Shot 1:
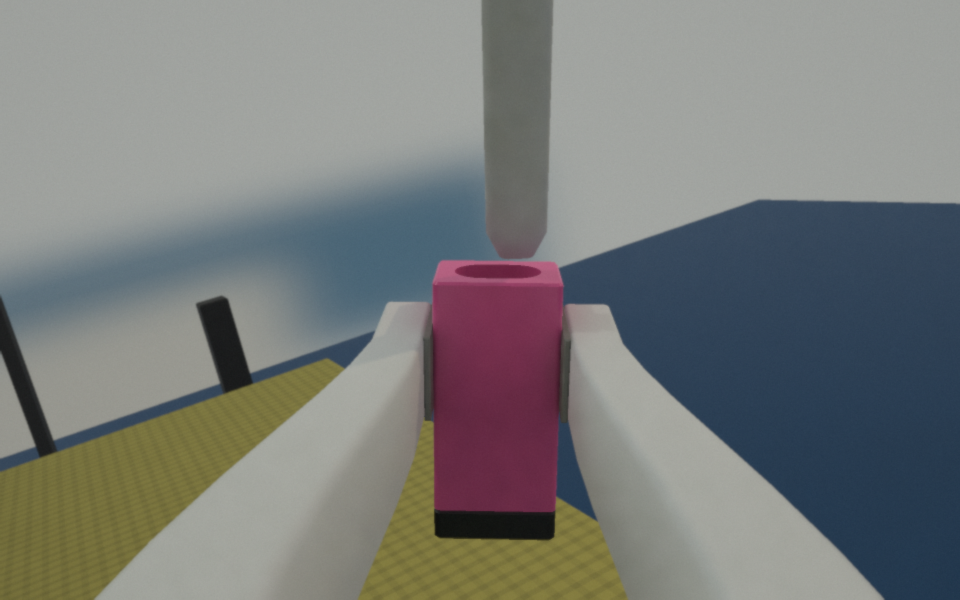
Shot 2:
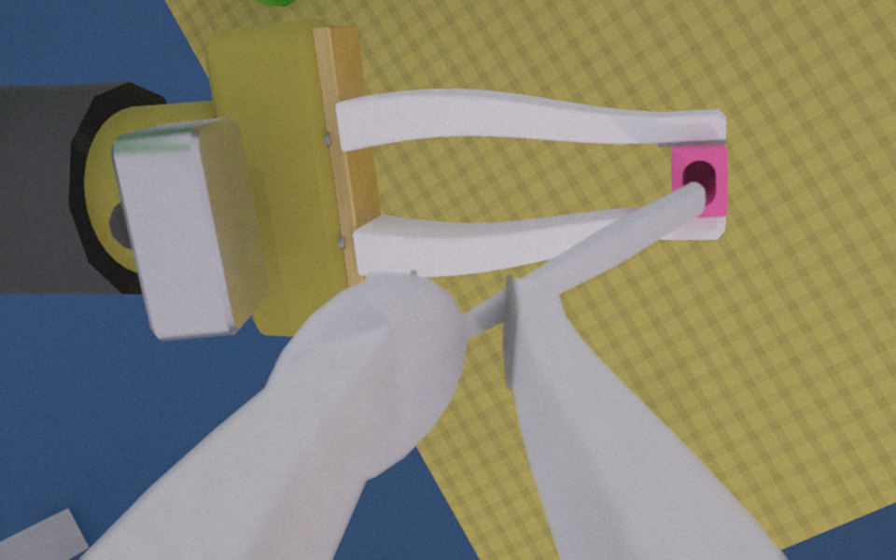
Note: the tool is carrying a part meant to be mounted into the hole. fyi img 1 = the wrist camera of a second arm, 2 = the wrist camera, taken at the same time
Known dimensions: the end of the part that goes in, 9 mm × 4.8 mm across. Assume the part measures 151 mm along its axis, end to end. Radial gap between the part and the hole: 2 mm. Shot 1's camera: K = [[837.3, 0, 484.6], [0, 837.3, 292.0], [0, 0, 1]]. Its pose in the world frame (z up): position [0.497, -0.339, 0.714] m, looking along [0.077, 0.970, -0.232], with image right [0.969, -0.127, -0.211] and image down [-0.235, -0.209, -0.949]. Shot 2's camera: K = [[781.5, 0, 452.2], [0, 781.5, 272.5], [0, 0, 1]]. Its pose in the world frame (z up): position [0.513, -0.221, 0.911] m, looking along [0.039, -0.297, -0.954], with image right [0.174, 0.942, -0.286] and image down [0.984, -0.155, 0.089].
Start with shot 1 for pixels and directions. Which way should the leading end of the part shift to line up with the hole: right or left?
Left
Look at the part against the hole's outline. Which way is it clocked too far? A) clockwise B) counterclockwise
B
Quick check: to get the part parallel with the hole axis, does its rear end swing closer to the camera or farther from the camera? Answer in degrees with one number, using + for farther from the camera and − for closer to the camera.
+19
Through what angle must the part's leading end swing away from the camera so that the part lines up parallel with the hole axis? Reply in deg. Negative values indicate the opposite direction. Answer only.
-19
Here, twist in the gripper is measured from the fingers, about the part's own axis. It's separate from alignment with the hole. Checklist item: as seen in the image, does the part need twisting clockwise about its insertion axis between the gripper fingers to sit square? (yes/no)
Yes
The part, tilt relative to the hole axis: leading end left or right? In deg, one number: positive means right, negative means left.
+1
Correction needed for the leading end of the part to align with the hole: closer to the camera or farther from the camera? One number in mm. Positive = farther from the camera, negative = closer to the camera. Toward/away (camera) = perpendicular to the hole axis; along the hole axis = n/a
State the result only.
-0.2
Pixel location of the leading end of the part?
(516, 253)
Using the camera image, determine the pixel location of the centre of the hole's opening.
(497, 271)
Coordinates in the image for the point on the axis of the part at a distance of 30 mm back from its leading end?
(517, 56)
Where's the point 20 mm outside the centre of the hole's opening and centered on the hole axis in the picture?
(499, 136)
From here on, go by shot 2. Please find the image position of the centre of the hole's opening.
(699, 184)
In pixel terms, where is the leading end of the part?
(699, 196)
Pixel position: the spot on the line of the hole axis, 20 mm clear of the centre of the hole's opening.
(698, 200)
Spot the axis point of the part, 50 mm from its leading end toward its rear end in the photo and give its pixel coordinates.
(620, 240)
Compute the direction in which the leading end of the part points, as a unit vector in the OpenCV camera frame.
[0.59, -0.27, 0.76]
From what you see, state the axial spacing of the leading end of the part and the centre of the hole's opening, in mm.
2.7 mm
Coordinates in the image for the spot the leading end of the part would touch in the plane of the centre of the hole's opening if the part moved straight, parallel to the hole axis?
(699, 194)
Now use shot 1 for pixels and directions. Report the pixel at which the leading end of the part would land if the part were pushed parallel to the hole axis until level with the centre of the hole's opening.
(516, 271)
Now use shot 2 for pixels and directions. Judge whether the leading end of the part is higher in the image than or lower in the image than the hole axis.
Lower
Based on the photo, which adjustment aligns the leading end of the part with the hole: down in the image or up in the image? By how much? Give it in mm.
Up, 2.7 mm
